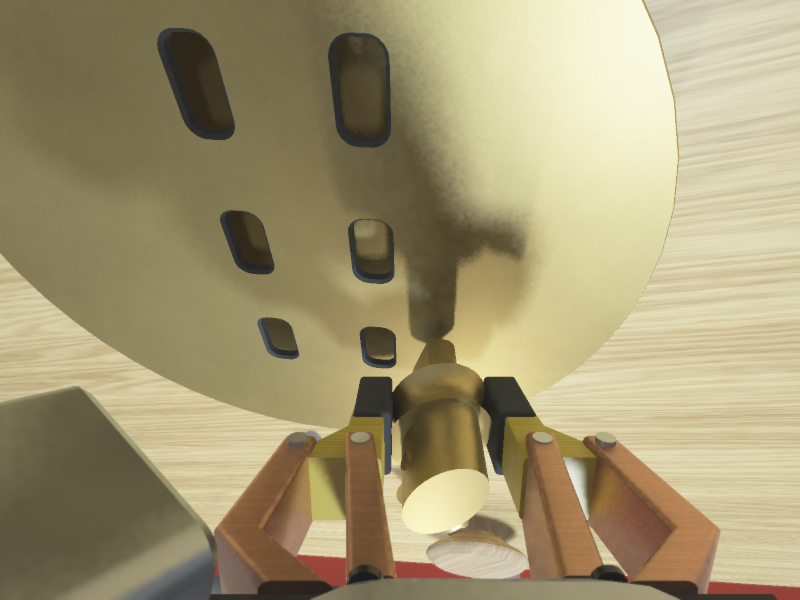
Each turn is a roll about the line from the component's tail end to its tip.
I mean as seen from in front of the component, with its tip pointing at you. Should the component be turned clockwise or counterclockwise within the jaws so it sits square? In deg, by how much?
clockwise, 19 deg

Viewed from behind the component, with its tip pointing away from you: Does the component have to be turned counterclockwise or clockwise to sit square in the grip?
counterclockwise

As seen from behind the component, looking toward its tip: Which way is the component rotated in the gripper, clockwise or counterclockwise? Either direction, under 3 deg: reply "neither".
clockwise

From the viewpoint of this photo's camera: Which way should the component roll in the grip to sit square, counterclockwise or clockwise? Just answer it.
counterclockwise
